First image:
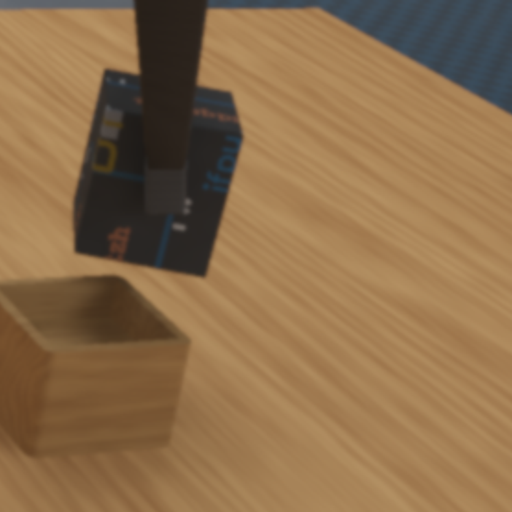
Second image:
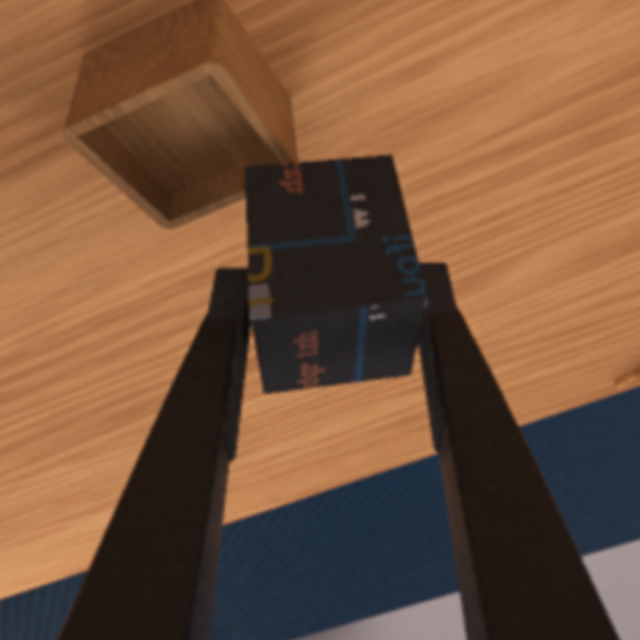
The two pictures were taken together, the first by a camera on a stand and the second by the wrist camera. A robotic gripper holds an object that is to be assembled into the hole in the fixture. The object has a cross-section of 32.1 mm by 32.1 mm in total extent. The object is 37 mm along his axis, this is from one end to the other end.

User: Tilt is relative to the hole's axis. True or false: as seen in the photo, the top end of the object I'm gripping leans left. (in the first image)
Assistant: False
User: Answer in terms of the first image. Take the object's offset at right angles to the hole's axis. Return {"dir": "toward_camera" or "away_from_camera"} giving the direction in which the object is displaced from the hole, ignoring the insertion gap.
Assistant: {"dir": "away_from_camera"}
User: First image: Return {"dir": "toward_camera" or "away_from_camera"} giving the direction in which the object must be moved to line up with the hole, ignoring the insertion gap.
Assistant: {"dir": "toward_camera"}
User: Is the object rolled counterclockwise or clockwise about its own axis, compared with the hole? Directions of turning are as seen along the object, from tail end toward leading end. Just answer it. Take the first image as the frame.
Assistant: clockwise
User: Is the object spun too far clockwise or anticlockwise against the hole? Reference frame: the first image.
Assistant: clockwise
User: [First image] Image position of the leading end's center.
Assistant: [136, 241]
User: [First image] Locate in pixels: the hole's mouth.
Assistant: [85, 311]
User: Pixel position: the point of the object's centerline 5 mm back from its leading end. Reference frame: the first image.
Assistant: [141, 222]
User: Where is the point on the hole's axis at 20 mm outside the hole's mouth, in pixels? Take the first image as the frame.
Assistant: [99, 233]
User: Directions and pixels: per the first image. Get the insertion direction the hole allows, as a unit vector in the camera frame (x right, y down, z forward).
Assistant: [-0.11, 0.89, 0.44]
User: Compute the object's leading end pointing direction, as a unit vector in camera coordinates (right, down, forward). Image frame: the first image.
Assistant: [-0.16, 0.89, 0.44]
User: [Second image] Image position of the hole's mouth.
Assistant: [188, 155]
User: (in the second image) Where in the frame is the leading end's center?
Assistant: [319, 205]
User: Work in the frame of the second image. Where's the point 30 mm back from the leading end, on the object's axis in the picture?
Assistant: [335, 318]
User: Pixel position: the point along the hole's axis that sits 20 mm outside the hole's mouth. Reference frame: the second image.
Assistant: [184, 222]
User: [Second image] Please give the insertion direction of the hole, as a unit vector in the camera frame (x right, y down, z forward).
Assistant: [-0.16, -0.70, 0.70]
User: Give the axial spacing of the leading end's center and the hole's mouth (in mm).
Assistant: 8 mm
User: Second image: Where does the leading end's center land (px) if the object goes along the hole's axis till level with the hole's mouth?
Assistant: [316, 181]
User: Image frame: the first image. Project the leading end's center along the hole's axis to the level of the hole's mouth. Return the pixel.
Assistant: [131, 270]
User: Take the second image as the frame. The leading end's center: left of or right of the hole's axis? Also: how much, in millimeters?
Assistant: right, 29 mm
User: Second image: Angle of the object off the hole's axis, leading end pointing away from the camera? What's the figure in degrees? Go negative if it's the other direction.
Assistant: -3
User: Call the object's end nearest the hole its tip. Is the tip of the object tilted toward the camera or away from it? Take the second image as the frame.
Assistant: toward
